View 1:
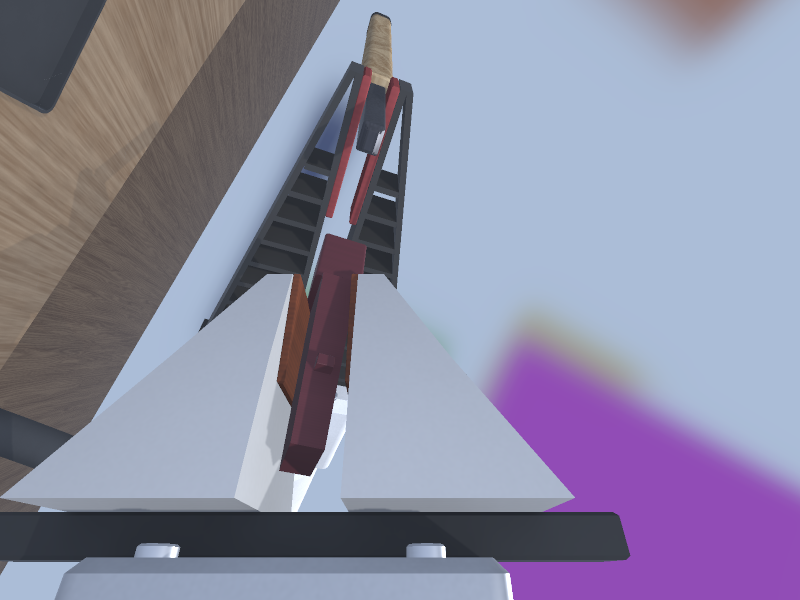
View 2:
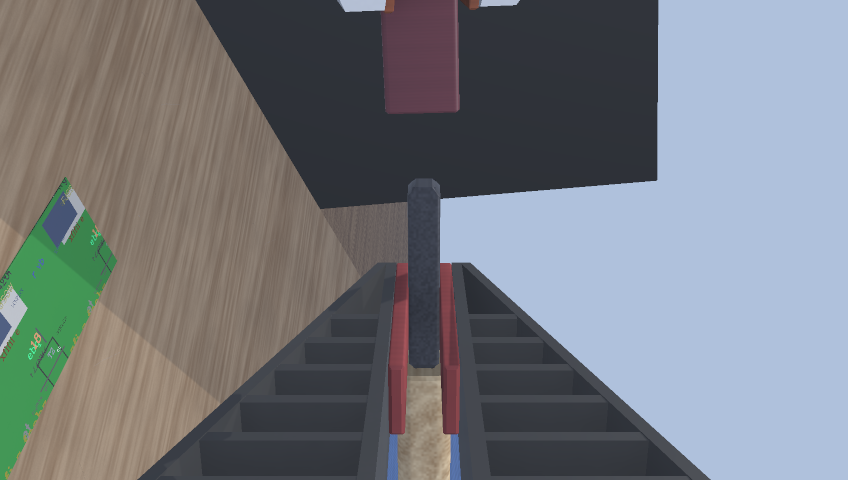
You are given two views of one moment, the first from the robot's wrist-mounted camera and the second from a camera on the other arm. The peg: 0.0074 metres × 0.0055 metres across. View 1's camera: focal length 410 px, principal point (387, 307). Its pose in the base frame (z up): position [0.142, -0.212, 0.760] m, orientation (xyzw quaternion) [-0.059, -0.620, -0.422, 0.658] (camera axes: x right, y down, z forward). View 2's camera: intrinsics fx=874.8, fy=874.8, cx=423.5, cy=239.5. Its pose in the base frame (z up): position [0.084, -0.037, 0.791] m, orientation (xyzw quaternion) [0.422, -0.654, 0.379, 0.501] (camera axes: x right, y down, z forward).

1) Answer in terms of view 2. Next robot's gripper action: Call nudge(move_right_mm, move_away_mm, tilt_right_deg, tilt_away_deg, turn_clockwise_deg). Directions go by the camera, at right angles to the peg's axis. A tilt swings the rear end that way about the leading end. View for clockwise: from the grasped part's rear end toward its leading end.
nudge(0.1, 21.8, 2, 2, -1)

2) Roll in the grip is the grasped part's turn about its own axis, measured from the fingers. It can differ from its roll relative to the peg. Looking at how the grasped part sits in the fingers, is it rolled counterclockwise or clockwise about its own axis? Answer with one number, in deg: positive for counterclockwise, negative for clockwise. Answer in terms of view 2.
-19.7
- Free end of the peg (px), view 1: (370, 141)
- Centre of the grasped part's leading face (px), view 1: (340, 257)
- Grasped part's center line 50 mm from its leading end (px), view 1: (301, 456)
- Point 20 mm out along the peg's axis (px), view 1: (367, 179)
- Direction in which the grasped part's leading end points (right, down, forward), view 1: [0.04, -0.70, 0.71]
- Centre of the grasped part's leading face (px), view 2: (423, 103)
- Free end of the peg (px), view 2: (424, 182)
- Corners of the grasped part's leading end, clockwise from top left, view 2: (389, 93), (457, 92), (459, 112), (385, 114)
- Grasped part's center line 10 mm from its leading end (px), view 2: (420, 29)
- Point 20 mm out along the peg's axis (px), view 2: (424, 64)
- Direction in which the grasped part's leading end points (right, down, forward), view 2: [0.03, 0.92, 0.39]
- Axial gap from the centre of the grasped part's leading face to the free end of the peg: 18.4 mm
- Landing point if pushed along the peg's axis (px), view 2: (423, 227)
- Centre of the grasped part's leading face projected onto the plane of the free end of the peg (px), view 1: (345, 217)

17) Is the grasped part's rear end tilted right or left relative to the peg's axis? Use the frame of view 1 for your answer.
Left

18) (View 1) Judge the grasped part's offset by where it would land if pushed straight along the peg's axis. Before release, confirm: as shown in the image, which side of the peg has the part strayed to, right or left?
Left

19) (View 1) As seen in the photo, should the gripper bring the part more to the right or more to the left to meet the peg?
It should bring it more to the right.
